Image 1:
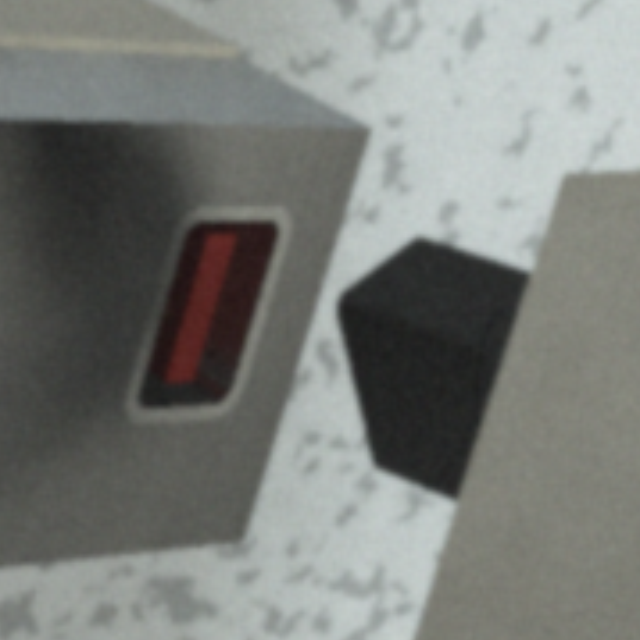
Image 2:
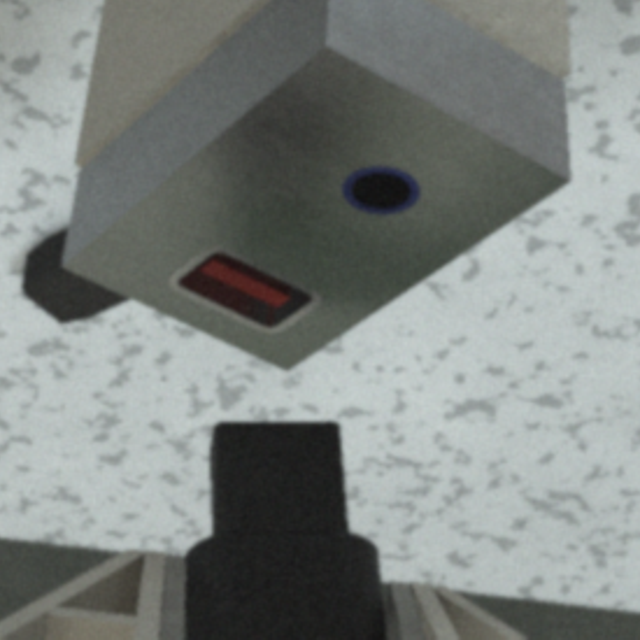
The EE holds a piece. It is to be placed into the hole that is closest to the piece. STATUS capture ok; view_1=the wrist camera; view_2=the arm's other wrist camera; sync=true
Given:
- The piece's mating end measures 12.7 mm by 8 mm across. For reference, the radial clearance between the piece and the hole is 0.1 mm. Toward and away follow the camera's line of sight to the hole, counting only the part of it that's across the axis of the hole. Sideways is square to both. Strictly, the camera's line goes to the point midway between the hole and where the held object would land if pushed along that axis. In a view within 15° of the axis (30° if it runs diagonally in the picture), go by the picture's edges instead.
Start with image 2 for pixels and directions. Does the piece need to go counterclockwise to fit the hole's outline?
No

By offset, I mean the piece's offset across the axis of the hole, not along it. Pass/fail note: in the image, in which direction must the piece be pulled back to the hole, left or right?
Left

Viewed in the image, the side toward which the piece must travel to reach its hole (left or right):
Left

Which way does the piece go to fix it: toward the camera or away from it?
Toward the camera, 2.1 mm.

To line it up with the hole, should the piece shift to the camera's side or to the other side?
the camera's side

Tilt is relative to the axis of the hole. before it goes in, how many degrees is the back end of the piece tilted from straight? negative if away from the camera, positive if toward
-5.5°

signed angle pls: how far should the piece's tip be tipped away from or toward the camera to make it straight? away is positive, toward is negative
+5.5°

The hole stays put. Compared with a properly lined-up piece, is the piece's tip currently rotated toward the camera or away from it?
The tip is rotated 5.5° toward the camera.

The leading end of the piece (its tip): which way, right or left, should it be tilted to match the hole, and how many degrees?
Right, 7.3°

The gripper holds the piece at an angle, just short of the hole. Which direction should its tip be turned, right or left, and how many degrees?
Right, 7.3 degrees

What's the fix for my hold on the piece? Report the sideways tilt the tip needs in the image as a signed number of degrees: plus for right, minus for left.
7.3°
